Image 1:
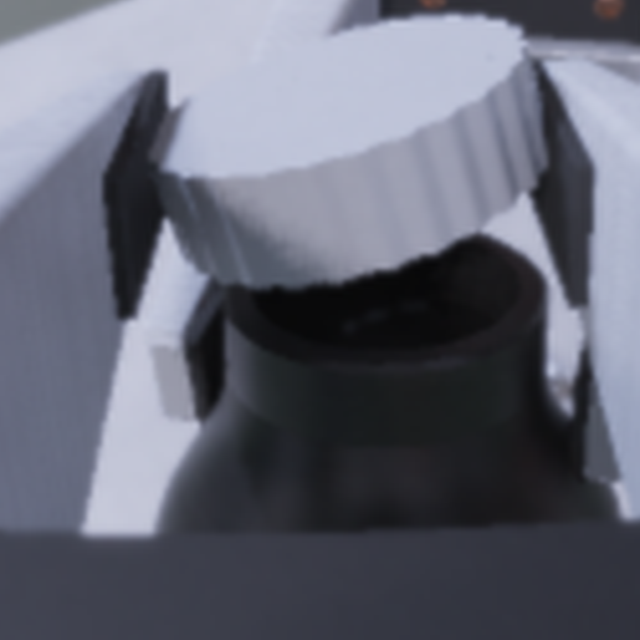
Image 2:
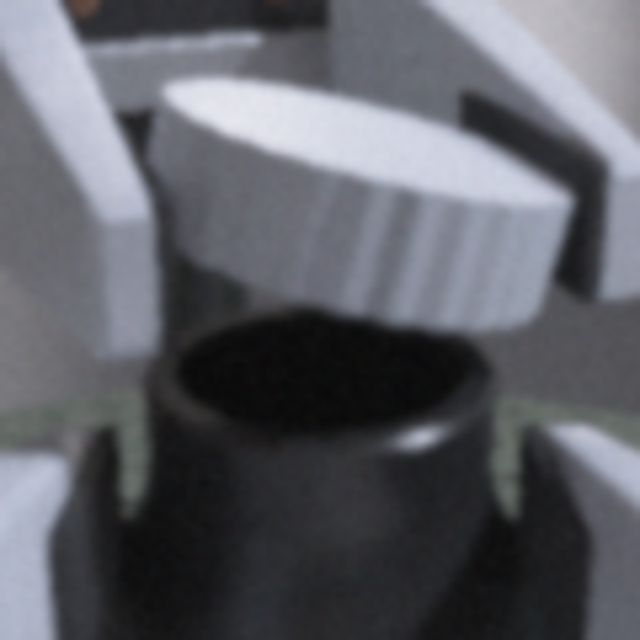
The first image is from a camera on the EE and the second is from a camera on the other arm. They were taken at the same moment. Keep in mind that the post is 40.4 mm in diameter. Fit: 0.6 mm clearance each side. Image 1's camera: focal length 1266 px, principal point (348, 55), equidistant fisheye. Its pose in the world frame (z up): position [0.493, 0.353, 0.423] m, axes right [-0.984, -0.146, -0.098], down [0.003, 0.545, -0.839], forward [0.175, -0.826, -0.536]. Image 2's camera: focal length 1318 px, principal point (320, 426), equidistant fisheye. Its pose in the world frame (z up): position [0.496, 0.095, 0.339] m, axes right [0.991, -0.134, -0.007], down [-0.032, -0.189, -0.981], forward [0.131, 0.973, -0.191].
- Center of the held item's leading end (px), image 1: (362, 188)
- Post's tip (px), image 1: (386, 283)
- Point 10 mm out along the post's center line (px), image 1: (384, 210)
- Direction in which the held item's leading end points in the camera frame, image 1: [0.27, 0.92, 0.28]
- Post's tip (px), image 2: (319, 366)
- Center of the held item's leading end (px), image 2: (339, 248)
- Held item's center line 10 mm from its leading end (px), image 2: (361, 162)
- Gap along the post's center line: 13.4 mm
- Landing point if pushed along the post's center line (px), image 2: (338, 359)
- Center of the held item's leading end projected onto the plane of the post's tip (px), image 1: (365, 288)
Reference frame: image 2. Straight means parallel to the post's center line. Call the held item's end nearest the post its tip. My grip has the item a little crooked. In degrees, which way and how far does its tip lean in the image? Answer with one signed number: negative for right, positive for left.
14°
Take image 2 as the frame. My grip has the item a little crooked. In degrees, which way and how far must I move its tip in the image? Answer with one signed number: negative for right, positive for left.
-14°
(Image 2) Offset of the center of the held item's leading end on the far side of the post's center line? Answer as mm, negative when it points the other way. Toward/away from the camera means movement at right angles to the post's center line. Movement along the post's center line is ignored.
1.8
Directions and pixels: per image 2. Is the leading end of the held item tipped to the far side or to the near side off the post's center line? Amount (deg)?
Near side, 4 degrees
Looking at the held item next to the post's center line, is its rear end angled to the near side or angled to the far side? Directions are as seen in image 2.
Far side
